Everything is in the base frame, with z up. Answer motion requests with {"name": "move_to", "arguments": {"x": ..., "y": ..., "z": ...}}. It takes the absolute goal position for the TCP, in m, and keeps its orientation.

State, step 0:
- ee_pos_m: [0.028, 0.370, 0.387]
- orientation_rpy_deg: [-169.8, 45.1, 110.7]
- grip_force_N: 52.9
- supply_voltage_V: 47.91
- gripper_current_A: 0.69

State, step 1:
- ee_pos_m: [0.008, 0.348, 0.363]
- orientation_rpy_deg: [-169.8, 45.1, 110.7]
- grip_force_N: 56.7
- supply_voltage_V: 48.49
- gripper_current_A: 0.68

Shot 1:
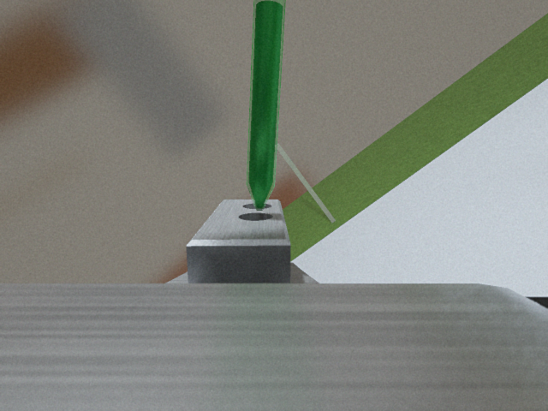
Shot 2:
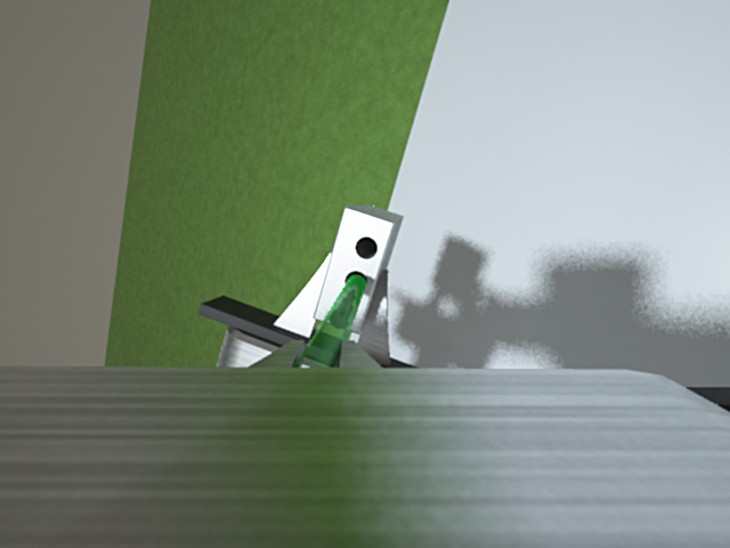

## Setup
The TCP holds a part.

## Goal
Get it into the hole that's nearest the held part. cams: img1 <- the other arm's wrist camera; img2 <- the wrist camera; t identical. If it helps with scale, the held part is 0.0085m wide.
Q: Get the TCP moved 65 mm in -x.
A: {"name": "move_to", "arguments": {"x": -0.057, "y": 0.348, "z": 0.363}}
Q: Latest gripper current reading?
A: 0.68 A
